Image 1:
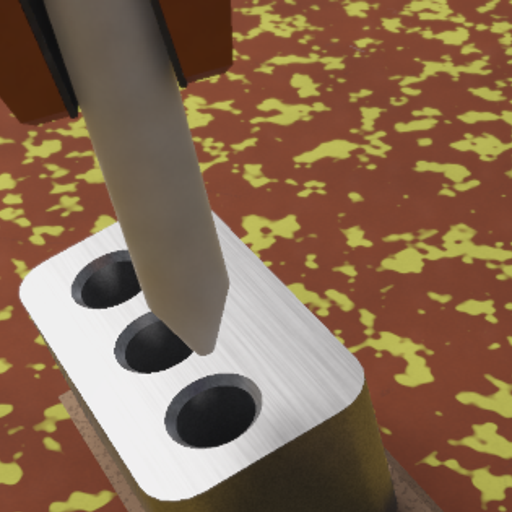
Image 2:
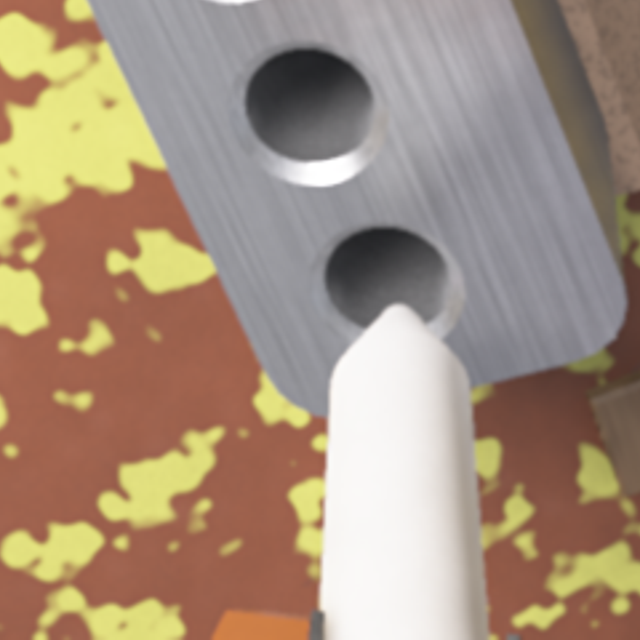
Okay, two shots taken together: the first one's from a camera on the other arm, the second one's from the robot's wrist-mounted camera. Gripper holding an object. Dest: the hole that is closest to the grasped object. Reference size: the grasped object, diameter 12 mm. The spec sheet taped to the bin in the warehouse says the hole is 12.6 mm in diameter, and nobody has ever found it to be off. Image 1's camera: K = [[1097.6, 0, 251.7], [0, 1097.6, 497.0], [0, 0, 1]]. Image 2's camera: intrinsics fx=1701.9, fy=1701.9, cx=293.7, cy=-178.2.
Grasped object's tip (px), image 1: (205, 349)
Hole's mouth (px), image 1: (213, 410)
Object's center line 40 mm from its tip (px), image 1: (128, 94)
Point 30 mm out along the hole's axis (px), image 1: (147, 253)
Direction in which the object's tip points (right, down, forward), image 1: [0.20, 0.66, 0.73]
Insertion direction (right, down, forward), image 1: [0.26, 0.61, 0.75]
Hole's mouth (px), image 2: (386, 289)
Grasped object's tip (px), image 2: (399, 319)
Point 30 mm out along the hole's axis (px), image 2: (362, 510)
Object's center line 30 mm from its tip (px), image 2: (402, 552)
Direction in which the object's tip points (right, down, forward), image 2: [0.05, -0.31, 0.95]
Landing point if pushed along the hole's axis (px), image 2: (405, 261)
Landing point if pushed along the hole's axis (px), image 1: (222, 391)
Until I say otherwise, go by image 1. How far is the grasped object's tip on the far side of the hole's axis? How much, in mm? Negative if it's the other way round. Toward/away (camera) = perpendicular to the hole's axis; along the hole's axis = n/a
2.9
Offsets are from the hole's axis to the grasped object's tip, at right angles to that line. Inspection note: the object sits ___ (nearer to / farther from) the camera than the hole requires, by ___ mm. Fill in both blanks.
Farther from, 2.9 mm
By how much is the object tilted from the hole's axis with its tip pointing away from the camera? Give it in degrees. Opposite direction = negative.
-1
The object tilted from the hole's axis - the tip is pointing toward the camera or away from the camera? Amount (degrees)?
Toward, 1 degree
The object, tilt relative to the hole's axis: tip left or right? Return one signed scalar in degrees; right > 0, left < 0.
-4
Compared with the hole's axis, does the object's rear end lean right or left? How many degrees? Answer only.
Right, 4 degrees
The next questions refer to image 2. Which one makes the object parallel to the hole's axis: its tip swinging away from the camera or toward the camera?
Toward
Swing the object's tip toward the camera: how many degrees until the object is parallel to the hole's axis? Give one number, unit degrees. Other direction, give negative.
2
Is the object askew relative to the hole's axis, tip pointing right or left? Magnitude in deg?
Left, 4 degrees
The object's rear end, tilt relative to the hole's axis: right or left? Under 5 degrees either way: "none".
none
